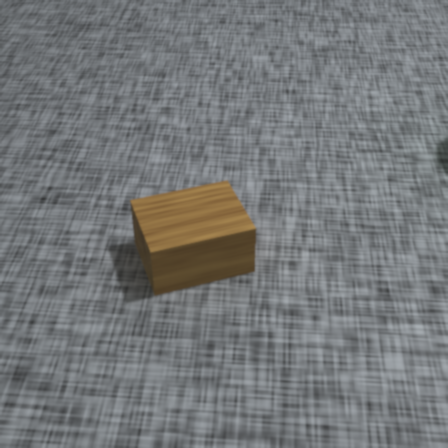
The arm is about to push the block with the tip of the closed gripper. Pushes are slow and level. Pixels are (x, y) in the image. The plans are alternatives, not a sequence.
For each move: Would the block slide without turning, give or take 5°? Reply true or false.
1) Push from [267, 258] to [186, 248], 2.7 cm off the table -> false
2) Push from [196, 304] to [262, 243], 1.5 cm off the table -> false
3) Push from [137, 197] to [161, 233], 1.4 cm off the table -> false
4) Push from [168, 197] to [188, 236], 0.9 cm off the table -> true
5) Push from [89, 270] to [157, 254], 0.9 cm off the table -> true
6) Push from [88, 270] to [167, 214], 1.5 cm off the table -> false
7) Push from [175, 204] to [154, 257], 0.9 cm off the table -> false
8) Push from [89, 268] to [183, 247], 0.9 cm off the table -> true
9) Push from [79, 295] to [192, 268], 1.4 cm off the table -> false
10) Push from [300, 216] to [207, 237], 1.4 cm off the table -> true
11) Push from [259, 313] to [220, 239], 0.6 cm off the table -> false
